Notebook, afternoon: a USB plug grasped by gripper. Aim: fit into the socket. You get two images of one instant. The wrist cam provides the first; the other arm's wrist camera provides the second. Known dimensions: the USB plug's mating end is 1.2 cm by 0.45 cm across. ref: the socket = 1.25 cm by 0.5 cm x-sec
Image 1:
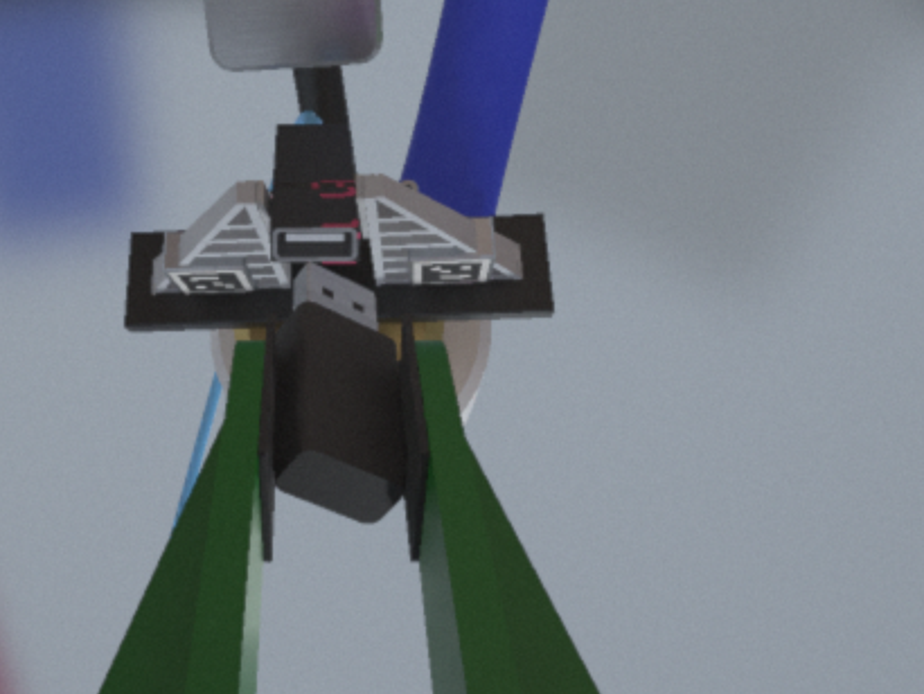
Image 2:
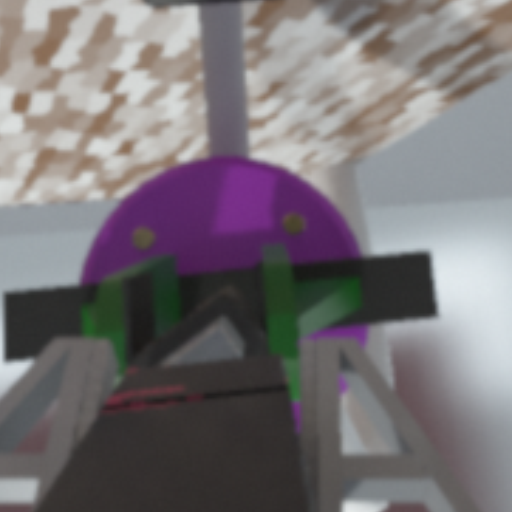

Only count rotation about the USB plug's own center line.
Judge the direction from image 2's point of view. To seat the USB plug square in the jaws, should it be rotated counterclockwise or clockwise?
clockwise

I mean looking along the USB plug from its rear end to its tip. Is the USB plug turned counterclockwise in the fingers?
no

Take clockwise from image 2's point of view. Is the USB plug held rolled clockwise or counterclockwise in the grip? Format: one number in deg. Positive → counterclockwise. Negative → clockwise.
31

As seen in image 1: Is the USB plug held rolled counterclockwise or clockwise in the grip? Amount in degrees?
31 deg clockwise
